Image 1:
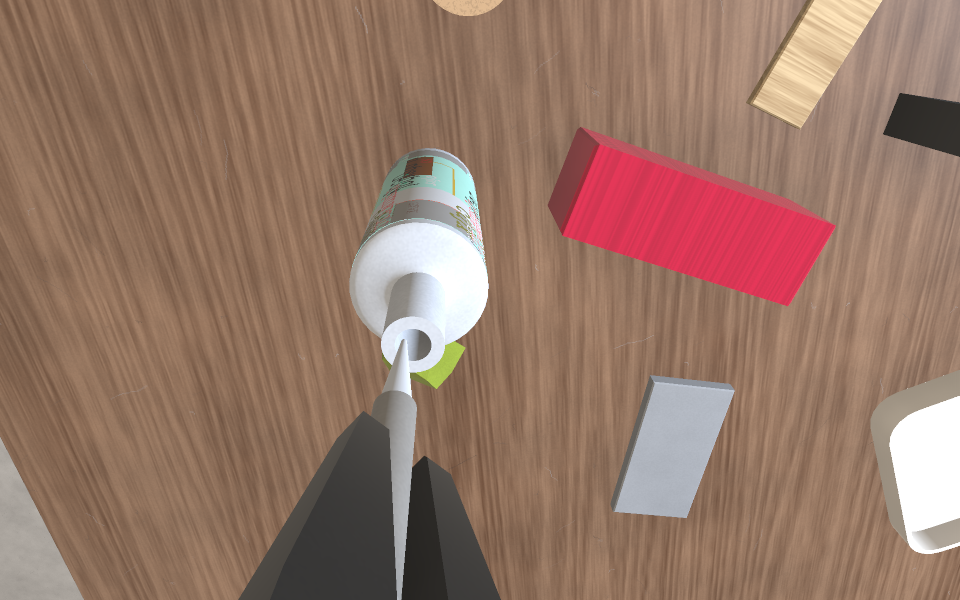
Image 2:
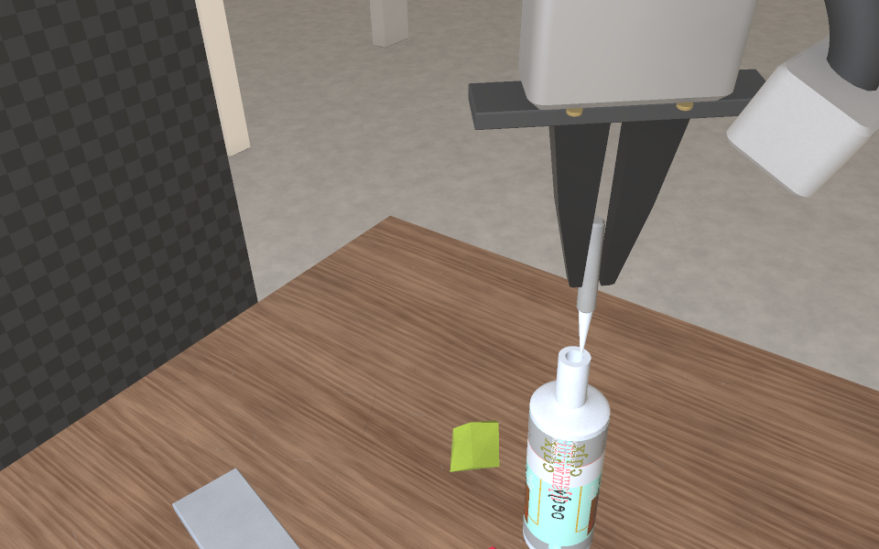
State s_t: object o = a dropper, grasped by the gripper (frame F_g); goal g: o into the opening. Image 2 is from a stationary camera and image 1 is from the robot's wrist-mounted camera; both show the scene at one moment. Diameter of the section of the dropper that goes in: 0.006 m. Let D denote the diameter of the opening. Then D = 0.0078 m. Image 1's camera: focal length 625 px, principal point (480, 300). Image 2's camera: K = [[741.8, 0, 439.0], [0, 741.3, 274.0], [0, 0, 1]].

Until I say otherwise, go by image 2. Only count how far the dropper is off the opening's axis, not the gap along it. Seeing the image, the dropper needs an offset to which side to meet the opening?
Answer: The left
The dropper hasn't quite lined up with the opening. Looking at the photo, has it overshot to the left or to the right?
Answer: It has overshot to the right.
